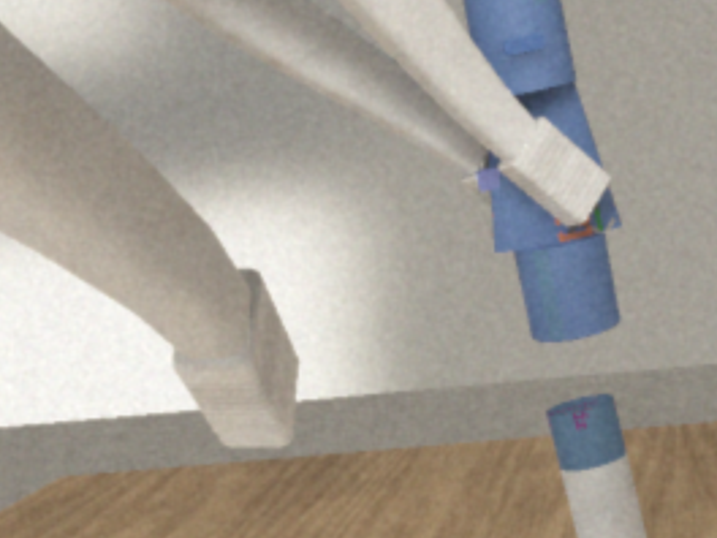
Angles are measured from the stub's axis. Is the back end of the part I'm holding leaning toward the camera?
Yes.
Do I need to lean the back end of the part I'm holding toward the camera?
No.
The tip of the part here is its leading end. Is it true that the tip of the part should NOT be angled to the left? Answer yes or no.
yes
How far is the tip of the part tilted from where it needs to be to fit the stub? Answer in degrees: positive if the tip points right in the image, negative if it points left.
-2°
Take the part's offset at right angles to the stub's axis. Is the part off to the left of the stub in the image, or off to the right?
It's off to the right.
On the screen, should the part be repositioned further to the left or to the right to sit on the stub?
It should be repositioned further to the left.
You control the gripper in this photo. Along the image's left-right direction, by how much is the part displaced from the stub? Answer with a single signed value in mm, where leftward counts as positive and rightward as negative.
-3.2 mm
